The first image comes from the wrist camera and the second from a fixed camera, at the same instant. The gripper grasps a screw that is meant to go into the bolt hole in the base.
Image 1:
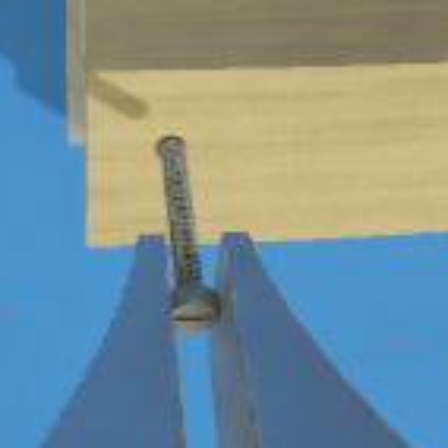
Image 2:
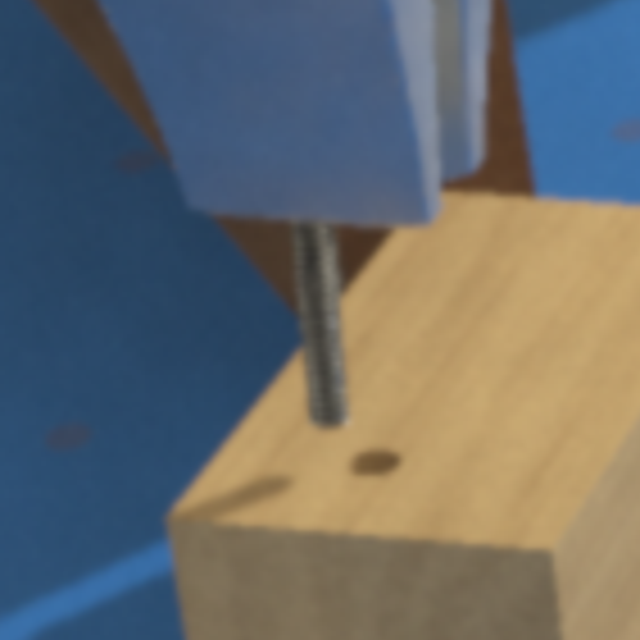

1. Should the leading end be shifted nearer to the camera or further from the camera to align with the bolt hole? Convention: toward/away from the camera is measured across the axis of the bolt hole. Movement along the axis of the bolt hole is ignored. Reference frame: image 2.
nearer

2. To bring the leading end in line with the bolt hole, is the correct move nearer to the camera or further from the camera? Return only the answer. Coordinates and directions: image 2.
nearer

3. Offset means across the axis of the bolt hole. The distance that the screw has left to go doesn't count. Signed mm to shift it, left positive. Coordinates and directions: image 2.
-3 mm

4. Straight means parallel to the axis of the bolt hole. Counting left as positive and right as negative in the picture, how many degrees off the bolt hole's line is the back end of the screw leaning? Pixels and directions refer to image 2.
-2.8°

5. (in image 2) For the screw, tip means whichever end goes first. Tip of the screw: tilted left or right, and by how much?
Left by 2.8°
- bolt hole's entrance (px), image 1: [170, 147]
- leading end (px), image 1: [172, 148]
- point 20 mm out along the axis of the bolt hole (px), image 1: [183, 275]
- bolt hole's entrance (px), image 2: [373, 463]
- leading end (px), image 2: [329, 421]
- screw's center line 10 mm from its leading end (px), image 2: [318, 295]
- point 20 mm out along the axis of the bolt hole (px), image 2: [339, 211]
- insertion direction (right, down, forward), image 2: [0.00, 0.86, 0.52]
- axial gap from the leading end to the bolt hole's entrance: 3 mm
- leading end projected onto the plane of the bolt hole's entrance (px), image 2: [334, 461]
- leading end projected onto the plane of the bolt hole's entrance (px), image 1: [170, 129]

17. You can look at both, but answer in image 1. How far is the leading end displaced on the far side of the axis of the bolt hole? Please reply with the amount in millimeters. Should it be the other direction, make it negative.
-3
